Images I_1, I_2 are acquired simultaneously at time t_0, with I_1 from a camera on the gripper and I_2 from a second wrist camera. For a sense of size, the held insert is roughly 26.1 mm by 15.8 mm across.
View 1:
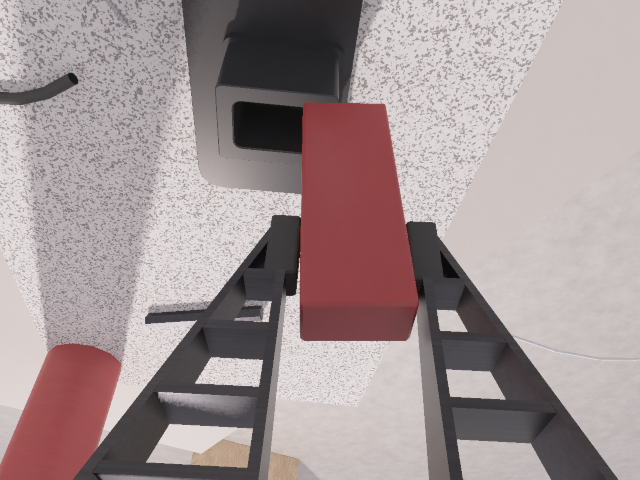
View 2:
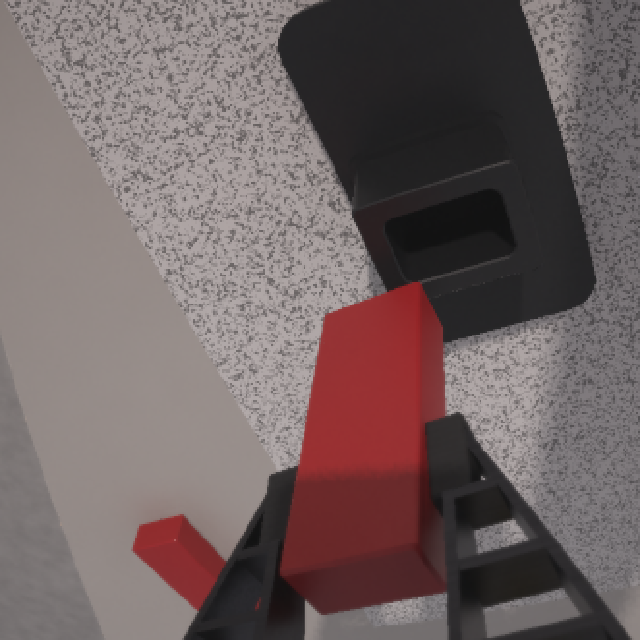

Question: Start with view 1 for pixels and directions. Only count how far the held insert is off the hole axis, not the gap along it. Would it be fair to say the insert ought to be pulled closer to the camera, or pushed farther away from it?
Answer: pushed
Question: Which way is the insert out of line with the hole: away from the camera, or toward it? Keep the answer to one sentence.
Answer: It is out of line toward the camera.
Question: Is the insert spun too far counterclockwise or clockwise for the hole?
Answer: Counterclockwise
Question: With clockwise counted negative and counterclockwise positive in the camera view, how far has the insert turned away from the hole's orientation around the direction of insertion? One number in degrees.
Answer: +4°
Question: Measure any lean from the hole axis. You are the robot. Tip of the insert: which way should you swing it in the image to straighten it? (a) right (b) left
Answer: a
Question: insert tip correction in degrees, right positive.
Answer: 2
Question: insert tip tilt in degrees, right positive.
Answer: -2
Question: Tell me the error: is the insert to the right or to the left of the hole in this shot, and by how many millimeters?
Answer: To the right, 22 millimeters
